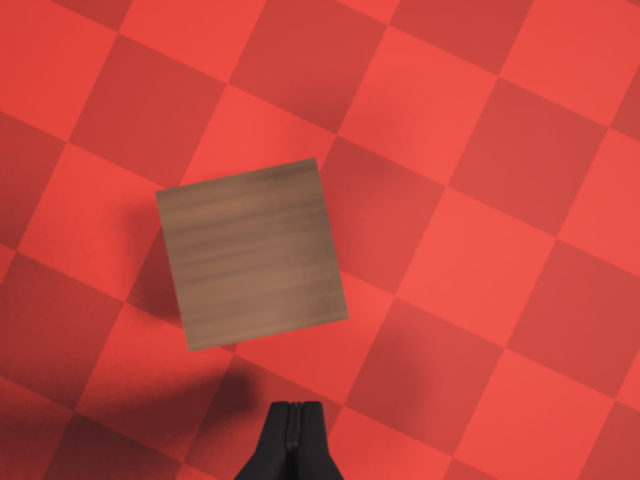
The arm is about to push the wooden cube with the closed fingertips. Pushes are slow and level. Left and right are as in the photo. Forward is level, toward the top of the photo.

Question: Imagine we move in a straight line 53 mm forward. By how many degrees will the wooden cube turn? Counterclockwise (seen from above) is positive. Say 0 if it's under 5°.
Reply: 12
